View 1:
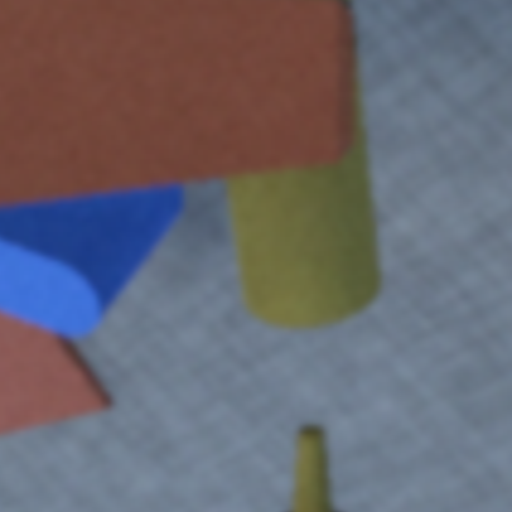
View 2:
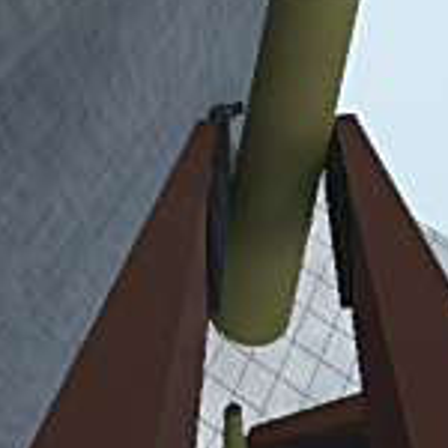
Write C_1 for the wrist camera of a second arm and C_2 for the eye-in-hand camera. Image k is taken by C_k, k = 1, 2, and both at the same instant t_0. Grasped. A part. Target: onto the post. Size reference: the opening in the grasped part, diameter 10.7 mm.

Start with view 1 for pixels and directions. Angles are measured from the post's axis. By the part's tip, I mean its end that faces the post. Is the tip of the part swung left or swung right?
It's swung right.
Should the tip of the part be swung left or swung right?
It should be swung left.
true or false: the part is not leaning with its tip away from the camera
false
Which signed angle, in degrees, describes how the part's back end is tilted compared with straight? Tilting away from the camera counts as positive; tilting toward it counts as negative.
-12°
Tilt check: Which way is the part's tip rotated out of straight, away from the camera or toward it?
The tip is rotated 12° away from the camera.
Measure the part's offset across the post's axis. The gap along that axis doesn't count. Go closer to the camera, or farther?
Farther.
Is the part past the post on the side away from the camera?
No
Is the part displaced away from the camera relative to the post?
No
